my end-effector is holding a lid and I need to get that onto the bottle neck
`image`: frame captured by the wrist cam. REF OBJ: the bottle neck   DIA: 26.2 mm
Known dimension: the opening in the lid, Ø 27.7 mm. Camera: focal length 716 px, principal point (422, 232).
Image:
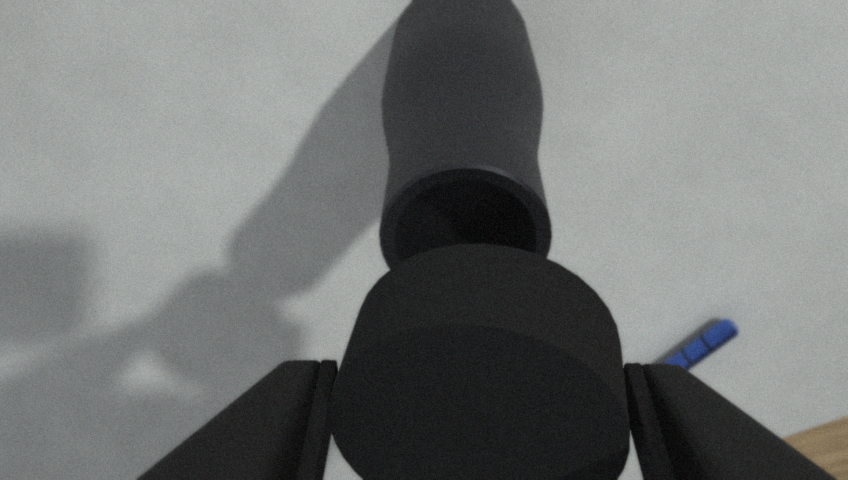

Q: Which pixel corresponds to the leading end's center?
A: (485, 349)
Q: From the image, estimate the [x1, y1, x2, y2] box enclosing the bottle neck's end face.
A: [382, 168, 548, 305]
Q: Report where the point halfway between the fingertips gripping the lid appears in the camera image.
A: (479, 373)
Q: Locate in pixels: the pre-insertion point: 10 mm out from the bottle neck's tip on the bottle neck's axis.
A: (466, 281)
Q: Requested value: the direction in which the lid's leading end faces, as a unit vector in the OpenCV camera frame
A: [0.15, -0.56, 0.81]
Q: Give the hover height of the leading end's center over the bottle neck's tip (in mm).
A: 24 mm
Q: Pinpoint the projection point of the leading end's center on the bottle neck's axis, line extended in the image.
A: (467, 352)
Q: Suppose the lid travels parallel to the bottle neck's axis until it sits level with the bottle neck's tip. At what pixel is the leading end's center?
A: (479, 239)
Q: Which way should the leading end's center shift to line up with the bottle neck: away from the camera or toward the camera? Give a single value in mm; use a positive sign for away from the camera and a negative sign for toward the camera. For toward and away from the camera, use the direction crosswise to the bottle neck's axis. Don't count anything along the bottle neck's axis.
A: 0
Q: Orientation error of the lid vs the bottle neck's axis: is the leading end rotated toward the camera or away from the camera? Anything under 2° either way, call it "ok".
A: ok
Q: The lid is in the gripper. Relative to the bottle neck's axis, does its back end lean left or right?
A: Left
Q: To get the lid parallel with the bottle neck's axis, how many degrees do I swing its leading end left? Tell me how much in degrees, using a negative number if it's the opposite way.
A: 7
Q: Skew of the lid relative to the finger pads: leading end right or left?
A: Right
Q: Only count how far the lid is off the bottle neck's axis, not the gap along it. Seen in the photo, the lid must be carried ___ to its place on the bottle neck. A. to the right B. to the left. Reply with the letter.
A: B
